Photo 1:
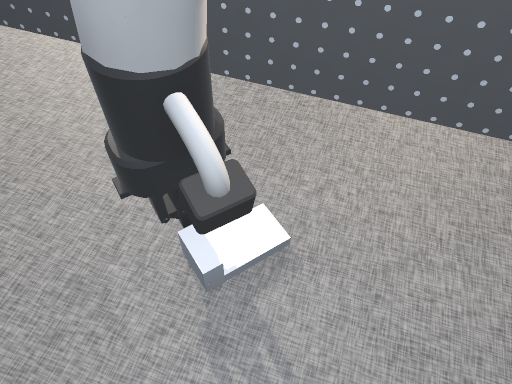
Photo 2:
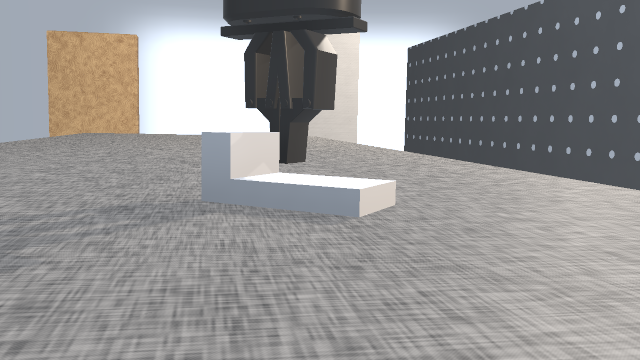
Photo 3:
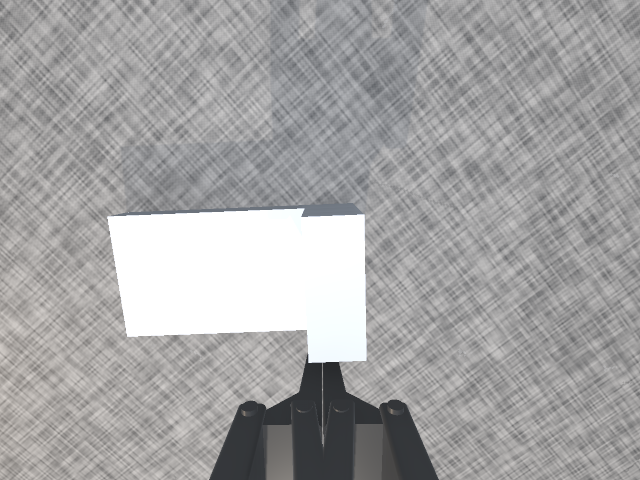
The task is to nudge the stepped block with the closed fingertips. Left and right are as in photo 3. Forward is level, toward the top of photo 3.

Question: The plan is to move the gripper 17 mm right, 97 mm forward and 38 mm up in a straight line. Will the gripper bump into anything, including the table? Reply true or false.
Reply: true
